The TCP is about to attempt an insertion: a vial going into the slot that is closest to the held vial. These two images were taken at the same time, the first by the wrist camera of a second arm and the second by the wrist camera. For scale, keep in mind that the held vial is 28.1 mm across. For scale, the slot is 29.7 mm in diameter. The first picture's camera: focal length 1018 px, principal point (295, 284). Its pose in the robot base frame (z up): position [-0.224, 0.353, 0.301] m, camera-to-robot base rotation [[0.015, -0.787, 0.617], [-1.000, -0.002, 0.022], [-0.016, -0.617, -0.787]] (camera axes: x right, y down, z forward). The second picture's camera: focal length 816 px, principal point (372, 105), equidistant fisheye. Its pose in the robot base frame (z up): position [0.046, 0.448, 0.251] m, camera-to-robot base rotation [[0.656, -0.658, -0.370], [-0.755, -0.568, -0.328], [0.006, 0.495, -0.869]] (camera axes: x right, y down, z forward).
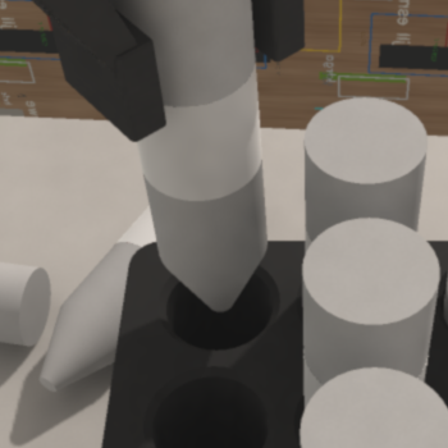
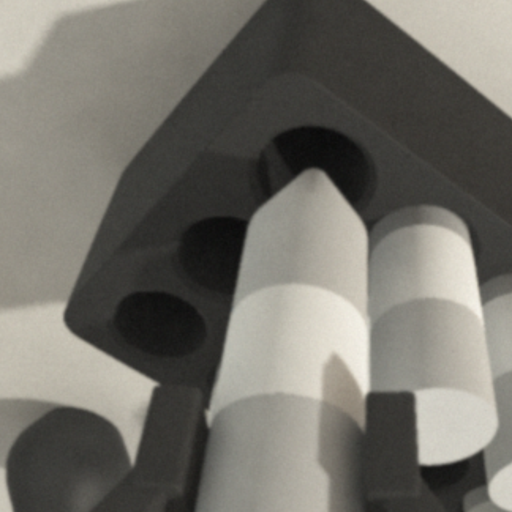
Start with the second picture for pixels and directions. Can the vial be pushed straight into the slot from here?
Yes. It's lined up and straight, so guide it straight in.
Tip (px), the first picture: (220, 301)
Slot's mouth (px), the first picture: (219, 301)
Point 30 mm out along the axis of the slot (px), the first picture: (210, 230)
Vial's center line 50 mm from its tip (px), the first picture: (203, 174)
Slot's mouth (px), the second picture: (312, 178)
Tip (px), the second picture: (313, 180)
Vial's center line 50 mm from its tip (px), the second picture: (299, 314)
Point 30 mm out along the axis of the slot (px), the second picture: (305, 252)
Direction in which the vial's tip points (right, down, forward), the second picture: [0.00, -0.49, 0.87]
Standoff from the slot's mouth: 0.2 mm
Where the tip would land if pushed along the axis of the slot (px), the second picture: (313, 179)
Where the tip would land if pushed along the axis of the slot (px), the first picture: (221, 302)
